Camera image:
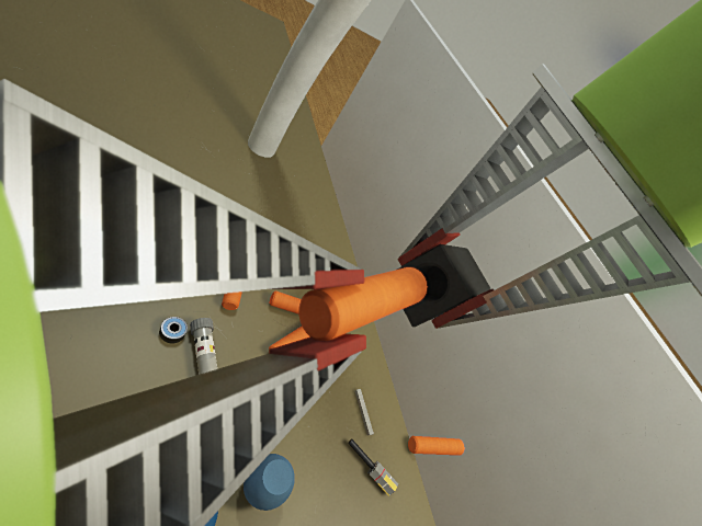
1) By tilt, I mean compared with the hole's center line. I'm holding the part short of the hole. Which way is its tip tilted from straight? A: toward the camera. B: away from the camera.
A
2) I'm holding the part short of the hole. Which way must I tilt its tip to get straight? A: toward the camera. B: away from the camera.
B
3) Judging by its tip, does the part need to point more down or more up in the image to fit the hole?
down
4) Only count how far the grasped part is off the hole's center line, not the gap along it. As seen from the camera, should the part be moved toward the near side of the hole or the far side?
near
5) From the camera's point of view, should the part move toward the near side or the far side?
Toward the near side.
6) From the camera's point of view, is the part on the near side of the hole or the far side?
The far side.
